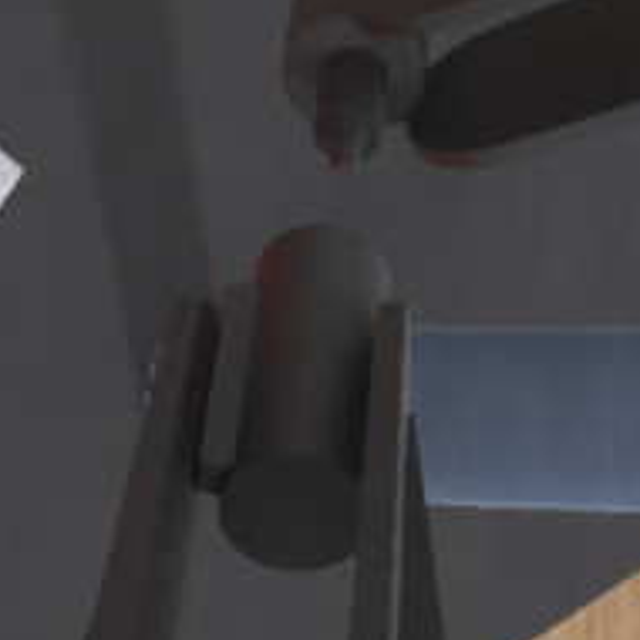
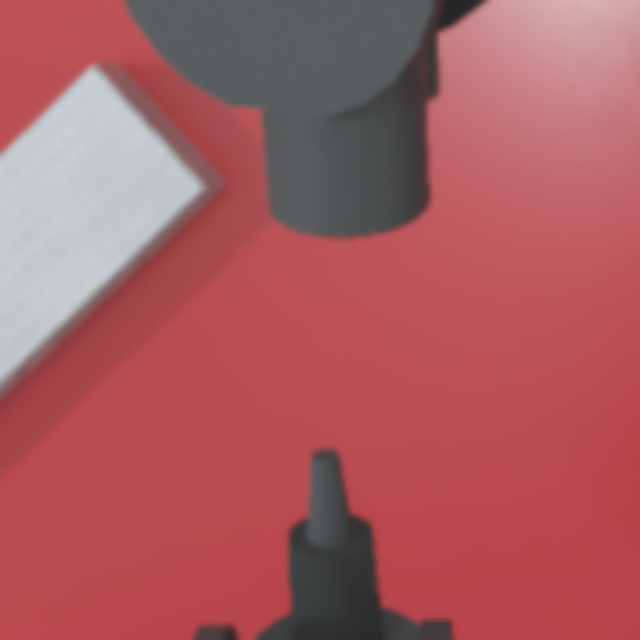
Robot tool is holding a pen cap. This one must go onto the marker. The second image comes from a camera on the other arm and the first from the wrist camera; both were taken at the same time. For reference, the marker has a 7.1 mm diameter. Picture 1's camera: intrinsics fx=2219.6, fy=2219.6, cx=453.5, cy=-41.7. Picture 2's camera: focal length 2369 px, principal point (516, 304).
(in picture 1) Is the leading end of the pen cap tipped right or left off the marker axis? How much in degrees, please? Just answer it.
left, 0.1°
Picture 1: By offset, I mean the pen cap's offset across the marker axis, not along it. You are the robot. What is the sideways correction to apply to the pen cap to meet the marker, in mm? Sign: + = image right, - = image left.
+0.7 mm
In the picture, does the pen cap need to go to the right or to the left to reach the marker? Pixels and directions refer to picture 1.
It needs to go to the right.
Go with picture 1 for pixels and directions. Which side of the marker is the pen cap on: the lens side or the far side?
the lens side
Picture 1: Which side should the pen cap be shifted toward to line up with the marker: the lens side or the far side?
the far side
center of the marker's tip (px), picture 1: (342, 174)
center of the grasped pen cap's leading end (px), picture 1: (322, 277)
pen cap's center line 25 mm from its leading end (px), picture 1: (298, 483)
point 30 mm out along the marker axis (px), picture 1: (318, 385)
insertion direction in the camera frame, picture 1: [0.02, -0.47, 0.88]
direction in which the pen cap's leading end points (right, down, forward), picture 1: [0.02, -0.47, 0.88]
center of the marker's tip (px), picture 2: (325, 454)
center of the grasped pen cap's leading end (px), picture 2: (349, 206)
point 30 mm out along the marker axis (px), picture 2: (298, 61)
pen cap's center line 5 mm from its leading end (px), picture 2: (345, 138)
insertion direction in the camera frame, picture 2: [0.02, 0.90, 0.44]
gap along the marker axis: 19.7 mm
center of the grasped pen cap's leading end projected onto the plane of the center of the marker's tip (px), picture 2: (364, 458)
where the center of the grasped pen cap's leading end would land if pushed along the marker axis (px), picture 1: (337, 147)
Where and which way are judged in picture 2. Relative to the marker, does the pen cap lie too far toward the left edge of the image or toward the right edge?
It lies too far toward the right edge.
